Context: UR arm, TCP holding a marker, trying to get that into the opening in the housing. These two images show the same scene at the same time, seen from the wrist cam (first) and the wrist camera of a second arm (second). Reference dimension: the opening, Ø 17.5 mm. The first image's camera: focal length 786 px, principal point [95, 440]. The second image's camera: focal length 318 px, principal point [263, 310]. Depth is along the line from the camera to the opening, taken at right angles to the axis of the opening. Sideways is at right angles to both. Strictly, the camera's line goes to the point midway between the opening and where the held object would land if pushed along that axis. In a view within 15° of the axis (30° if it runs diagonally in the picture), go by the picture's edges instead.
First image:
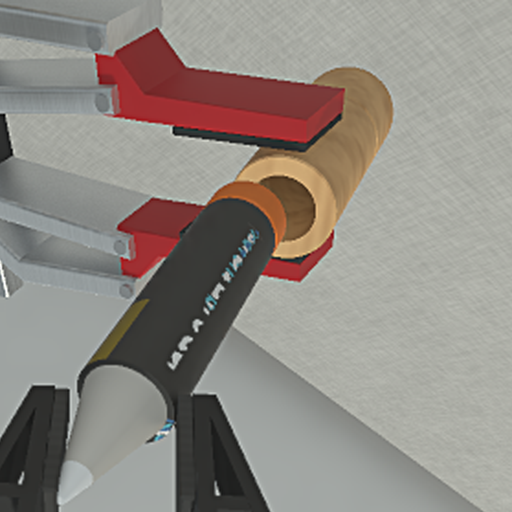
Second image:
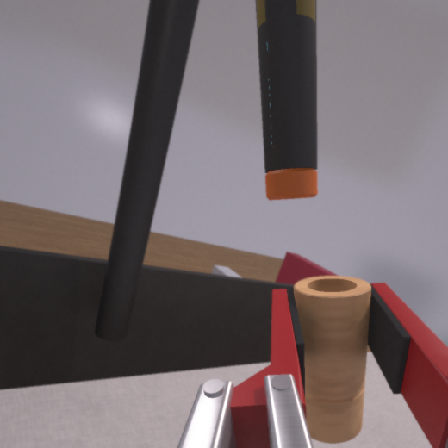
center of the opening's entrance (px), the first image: [280, 209]
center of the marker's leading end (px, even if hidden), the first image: [247, 217]
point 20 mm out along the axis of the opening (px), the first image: [252, 249]
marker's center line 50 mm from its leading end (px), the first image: [155, 355]
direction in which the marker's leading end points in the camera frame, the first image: [0.43, -0.65, 0.63]
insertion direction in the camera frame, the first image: [0.46, -0.64, 0.61]
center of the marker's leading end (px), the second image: [291, 198]
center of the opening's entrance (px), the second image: [331, 284]
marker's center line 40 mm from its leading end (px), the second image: [287, 54]
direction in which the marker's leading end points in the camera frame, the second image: [0.06, 0.95, 0.32]
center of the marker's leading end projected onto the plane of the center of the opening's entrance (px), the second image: [293, 285]
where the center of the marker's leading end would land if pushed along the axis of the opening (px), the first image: [291, 157]

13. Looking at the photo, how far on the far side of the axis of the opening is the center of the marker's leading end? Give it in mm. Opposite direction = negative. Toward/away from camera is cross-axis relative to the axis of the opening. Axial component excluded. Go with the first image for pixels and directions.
-12.6

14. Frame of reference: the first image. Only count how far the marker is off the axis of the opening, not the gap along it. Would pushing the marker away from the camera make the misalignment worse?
No

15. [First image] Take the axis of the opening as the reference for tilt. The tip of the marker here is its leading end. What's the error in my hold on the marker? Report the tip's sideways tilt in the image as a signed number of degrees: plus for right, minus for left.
-2°

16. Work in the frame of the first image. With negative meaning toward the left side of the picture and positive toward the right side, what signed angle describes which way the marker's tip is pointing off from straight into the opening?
-2°

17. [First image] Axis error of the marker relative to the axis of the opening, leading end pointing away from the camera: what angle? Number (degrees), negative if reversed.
1

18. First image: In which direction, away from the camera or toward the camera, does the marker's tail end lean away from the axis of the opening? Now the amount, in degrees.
toward, 1°
